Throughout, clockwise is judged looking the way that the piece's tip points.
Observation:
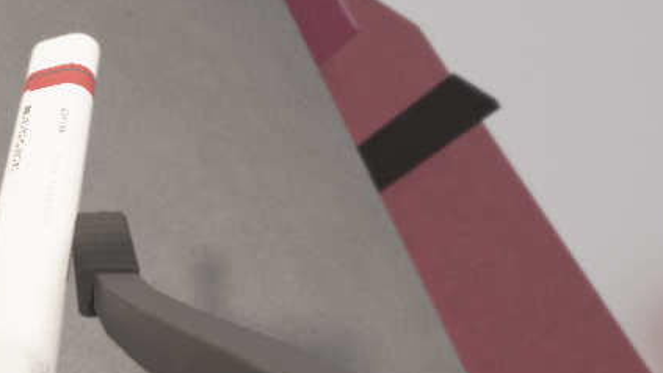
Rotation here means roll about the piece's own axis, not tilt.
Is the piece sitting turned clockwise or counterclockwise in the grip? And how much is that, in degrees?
23° counterclockwise
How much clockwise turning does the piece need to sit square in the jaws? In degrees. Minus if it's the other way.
23
